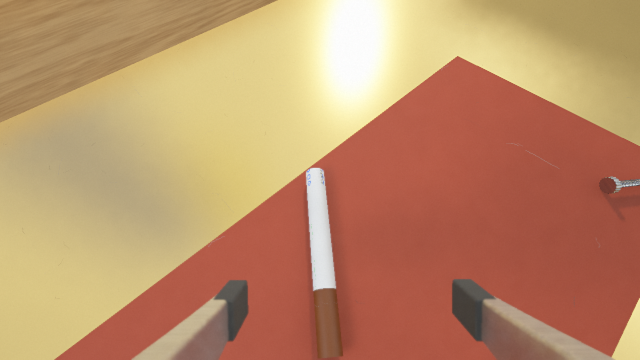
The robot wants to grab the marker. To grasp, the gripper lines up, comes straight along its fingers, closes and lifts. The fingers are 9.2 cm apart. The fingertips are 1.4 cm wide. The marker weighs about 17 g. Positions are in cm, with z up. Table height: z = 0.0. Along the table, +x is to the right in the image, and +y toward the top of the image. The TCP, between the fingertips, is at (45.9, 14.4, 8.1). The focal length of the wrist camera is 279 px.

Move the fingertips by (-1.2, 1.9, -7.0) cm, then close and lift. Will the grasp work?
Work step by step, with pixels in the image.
Open fingertips: (258, 285) and (389, 285)
Their height above the table: 1.0 cm
Way in: clear.
The fingers overlap it by 1.2 cm from their tips.
Width at the pads: 1.6 cm
Once gripped, the pads press on it about 5° from head-on.
Weight: about 17 g
Center of mass: (321, 249)
The pads can hold that.
Answer: Yes.
